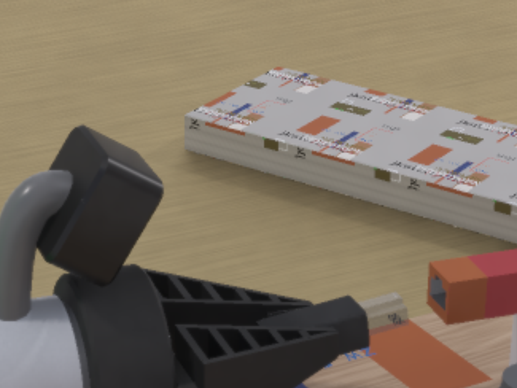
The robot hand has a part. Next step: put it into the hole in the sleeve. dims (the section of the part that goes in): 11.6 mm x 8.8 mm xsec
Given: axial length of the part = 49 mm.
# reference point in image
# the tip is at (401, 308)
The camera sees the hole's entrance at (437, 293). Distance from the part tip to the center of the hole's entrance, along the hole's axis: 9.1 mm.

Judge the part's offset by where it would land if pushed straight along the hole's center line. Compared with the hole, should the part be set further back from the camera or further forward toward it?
Further forward
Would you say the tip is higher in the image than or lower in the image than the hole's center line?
Lower
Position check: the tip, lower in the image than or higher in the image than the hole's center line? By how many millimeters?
3.2 mm lower
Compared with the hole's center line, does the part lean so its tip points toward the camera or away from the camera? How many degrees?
3° toward
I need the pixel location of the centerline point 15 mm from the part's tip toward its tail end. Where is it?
(360, 320)
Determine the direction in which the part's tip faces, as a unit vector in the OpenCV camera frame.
[0.95, -0.26, 0.18]
